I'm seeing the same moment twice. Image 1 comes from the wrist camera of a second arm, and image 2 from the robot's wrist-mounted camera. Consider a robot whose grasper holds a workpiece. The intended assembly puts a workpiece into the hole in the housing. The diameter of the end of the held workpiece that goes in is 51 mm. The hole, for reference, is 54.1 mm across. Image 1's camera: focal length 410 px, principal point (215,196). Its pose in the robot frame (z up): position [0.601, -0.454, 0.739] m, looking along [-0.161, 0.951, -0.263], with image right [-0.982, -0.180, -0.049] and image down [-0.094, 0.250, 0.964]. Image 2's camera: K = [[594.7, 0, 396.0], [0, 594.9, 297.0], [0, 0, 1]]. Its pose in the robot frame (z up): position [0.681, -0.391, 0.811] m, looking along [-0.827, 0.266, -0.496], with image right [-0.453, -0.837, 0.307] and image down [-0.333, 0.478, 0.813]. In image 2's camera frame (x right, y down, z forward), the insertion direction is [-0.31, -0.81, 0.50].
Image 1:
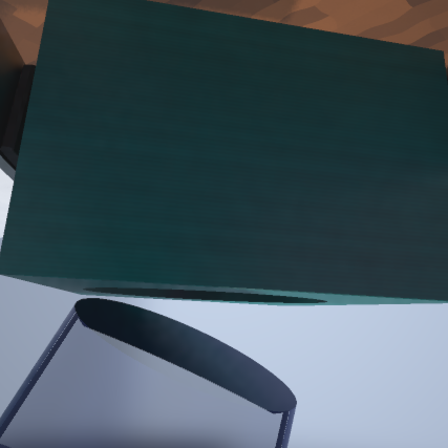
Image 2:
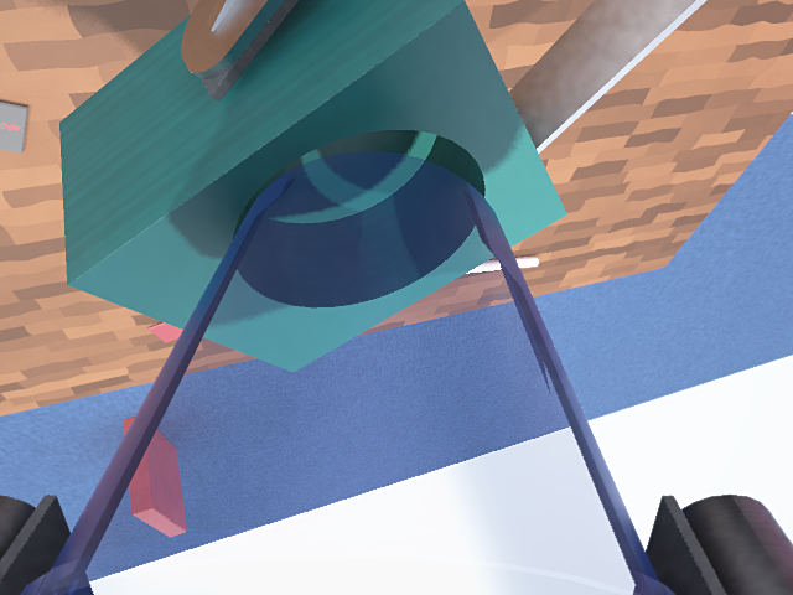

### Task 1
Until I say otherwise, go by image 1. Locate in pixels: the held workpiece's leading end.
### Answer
(186,346)
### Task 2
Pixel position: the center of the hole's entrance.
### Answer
(205,296)
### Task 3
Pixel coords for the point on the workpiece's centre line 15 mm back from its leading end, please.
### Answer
(157,413)
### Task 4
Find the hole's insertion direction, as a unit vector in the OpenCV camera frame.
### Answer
[0.05, -0.96, 0.27]
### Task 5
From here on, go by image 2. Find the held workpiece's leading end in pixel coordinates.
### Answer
(373,264)
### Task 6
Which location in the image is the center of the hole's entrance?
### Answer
(364,232)
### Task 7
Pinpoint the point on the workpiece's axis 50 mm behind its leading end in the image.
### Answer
(363,517)
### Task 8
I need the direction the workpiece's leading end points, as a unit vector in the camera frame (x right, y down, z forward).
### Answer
[0.00, -0.73, 0.69]
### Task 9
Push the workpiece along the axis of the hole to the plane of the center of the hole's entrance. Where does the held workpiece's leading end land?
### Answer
(357,223)
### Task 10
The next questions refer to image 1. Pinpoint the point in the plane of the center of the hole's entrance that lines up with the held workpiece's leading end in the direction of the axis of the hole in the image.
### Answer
(189,295)
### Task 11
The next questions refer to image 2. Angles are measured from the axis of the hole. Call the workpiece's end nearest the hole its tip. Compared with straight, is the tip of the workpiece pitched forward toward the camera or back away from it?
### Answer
The tip is pitched back away from the camera.
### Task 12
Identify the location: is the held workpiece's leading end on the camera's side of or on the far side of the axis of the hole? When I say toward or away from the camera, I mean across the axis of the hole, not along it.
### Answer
camera's side
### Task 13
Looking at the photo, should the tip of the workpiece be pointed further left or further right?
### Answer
It should be pointed further left.
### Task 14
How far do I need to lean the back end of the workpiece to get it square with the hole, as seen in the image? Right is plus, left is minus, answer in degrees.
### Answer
15.5°
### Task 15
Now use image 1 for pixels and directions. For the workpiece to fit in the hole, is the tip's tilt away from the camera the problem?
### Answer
No
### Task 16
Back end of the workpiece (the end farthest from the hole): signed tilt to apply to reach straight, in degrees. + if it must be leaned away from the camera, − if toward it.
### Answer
-7.8°
